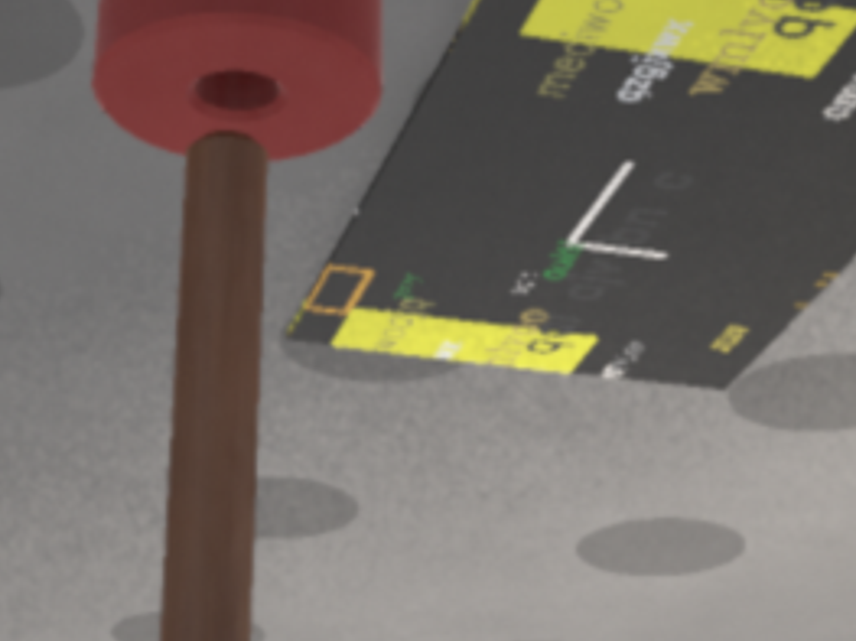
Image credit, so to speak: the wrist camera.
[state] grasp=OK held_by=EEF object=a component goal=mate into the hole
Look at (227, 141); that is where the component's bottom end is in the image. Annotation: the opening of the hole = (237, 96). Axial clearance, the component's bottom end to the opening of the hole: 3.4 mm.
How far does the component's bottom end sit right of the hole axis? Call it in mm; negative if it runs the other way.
-0.4
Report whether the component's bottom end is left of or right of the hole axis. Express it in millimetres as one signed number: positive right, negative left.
-0.4
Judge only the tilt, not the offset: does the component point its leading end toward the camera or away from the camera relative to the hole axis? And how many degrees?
4° toward
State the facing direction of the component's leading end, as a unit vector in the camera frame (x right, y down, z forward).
[0.01, -0.87, 0.50]
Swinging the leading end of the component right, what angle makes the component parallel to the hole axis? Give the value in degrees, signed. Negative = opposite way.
0
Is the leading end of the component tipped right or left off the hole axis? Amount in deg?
0°
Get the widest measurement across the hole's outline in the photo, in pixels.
85
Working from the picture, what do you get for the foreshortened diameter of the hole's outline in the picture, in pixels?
43
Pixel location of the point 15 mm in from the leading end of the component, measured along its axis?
(214, 432)
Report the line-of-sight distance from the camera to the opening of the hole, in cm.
12.2 cm
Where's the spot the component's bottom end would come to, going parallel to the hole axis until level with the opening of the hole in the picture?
(230, 82)
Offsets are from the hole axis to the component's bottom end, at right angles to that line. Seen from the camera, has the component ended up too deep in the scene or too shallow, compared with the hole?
Too shallow
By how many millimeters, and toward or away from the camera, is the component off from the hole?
1.4 mm toward the camera.
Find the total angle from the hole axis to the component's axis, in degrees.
4
